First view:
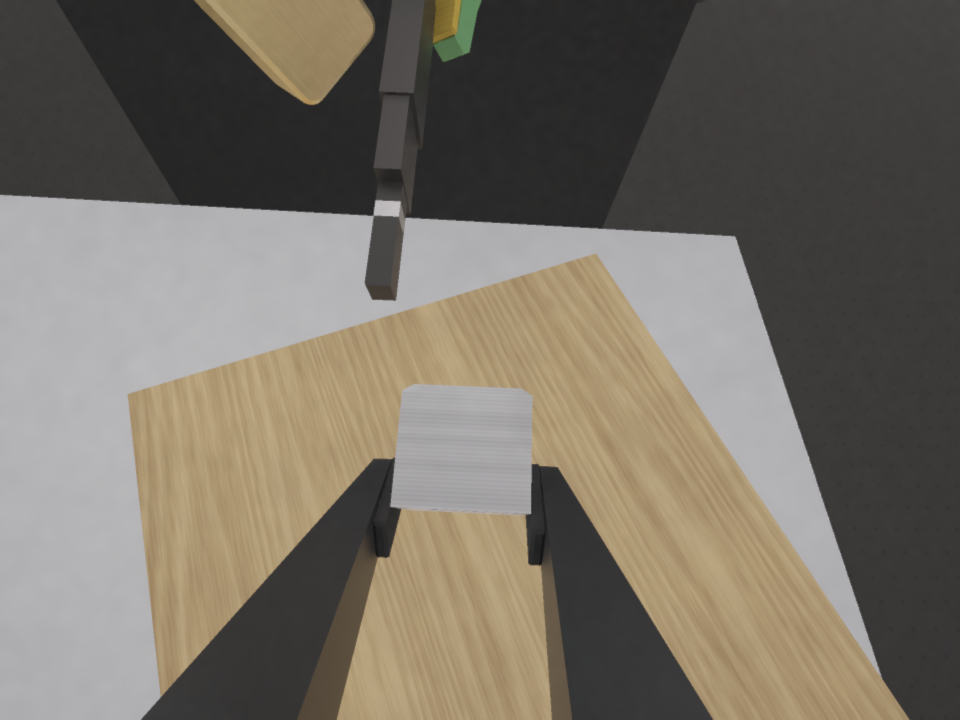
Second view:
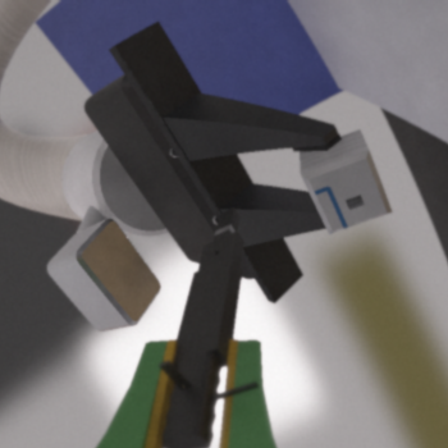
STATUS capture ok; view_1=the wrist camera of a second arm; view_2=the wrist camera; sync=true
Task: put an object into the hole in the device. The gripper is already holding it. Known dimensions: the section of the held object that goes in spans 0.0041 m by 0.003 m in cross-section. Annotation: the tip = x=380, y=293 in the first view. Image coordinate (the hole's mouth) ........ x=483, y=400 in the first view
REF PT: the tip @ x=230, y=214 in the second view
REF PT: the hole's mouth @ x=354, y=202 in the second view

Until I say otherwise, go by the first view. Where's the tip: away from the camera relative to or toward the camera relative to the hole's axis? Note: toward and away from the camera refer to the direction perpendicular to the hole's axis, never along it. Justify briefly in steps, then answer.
The first view: tip at x=380, y=293, hole at x=483, y=400
The second view: tip at x=230, y=214, hole at x=354, y=202
Let g be the gap along the axis, d the offset away from the first view's camera, and s the offset to the right in the first view
s ≈ -15.5 mm
In the first view it looks 12.0 mm out along the axis: 0.97 g - 0.24 d - 0.02 s = 12.0
In the second view it looks -31.0 mm across the axis (right is positive): 0.97 d + 0.23 s = -31.0
Solving: g = 5.1 mm, d = -28.3 mm
Answer: toward

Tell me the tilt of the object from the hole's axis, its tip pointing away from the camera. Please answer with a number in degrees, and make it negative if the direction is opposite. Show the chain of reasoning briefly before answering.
Tip at x=380, y=293
30 mm back along its center line: x=405, y=95
If it were straight, that would be at x=405, y=95
The difference has a component of 0.0 px toward the camera
At about 6.03 px/mm, that's 0.0 / 6.03 = 0.0 mm
Its back end leans asin(0.0 / 30) = 0° that way
Answer: 0

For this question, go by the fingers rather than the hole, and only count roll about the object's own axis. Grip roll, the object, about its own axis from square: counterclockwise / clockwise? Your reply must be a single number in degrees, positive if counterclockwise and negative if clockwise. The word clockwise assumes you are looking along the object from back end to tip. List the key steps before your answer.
Across its tip, its midline runs from x=368, y=292 to x=393, y=293
Square in the fingers, that would run from x=370, y=295 to x=391, y=291
So it's rolled about 26° counterclockwise
Answer: +26
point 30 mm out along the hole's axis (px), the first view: x=490, y=247
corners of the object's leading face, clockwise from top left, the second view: x=220, y=213, x=234, y=206, x=240, y=216, x=226, y=222
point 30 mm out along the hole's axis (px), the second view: x=370, y=266
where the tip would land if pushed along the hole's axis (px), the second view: x=232, y=205
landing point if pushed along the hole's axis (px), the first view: x=375, y=333
